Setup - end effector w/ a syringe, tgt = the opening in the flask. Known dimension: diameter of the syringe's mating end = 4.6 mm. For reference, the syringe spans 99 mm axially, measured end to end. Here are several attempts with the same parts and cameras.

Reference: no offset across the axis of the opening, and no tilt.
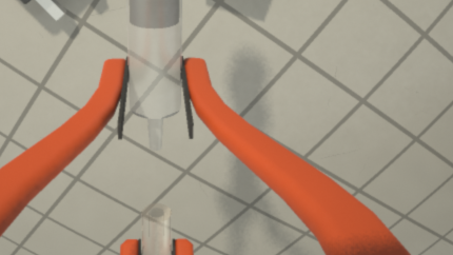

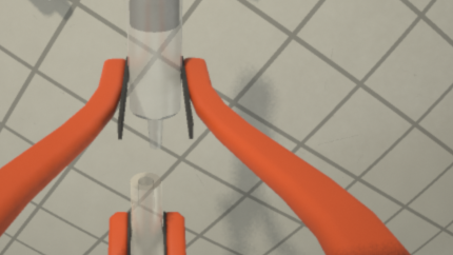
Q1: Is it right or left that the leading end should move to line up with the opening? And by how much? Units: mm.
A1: 3.1 mm left
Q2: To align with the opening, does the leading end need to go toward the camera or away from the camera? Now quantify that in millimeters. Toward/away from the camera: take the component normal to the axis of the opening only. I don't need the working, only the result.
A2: 0.1 mm away
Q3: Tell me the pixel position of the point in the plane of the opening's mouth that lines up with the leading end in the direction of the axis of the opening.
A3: [155, 181]

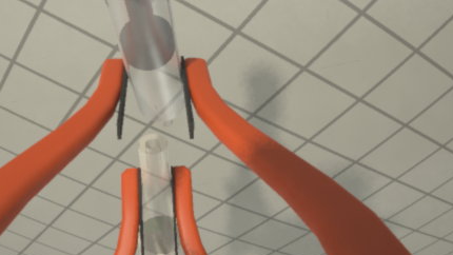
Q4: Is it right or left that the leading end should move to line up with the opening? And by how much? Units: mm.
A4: 5.2 mm left
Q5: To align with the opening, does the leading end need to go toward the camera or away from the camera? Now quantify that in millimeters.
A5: 0.4 mm toward
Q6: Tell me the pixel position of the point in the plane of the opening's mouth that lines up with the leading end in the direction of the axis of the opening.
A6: [168, 141]

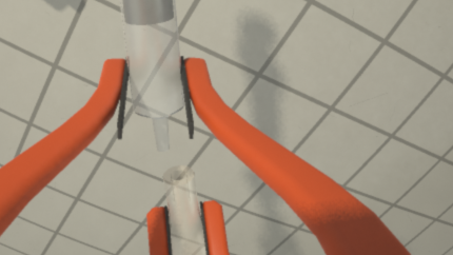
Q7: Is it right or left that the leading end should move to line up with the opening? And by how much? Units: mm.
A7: 3.3 mm right
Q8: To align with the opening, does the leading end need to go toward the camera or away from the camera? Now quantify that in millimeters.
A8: 0.9 mm away
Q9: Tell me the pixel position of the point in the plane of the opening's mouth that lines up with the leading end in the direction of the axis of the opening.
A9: [168, 178]

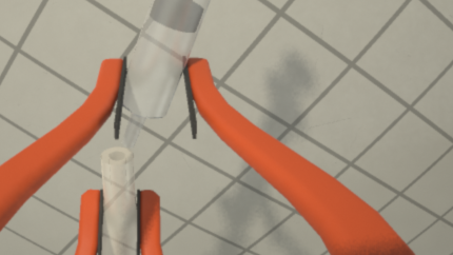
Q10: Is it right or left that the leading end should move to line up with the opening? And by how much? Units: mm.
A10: 3.3 mm left
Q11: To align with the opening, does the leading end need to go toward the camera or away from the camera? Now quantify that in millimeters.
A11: 0.5 mm toward
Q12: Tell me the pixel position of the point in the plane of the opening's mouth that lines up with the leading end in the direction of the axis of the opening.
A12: [128, 154]

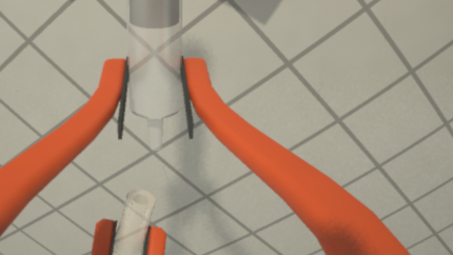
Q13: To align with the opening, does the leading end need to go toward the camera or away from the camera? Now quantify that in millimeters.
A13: 1.9 mm away
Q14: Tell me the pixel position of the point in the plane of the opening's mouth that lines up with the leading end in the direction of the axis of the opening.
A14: [140, 203]

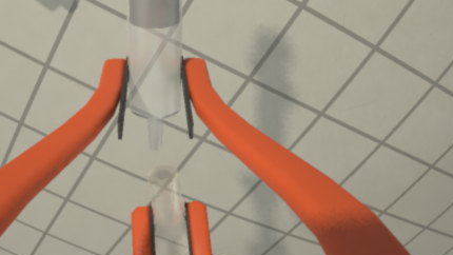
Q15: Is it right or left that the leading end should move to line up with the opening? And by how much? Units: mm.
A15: 1.0 mm right
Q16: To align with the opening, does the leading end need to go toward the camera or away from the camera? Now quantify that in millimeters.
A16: 0.4 mm away
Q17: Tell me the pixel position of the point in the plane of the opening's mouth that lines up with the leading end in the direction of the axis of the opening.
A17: [159, 175]

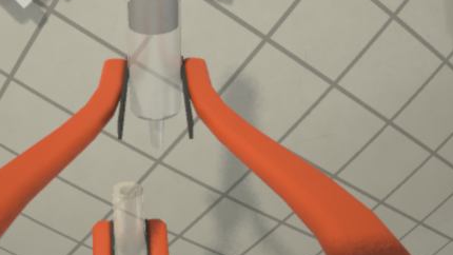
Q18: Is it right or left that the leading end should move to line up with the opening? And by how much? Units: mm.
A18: 9.5 mm left
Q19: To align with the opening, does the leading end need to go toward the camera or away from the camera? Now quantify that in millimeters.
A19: 0.4 mm toward
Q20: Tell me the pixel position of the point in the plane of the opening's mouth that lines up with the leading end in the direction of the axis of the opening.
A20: [157, 188]
